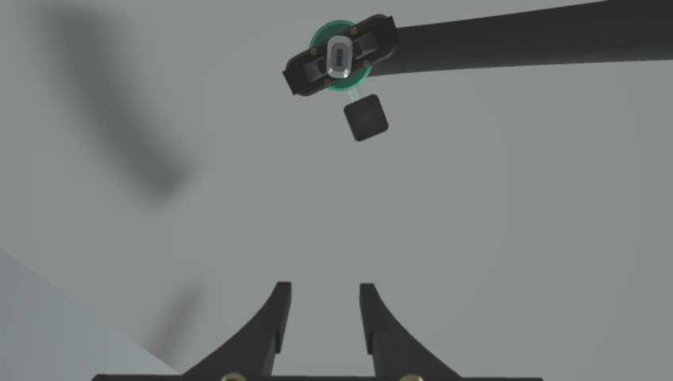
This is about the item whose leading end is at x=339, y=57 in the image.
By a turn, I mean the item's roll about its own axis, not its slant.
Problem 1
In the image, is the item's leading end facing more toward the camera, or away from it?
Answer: Toward

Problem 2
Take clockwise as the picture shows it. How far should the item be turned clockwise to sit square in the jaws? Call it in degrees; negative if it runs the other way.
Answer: -29

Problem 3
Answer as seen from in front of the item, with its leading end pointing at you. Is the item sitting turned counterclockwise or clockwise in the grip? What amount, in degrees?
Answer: 29 deg clockwise

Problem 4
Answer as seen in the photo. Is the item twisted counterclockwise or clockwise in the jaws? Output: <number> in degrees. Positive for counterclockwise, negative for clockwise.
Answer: -29
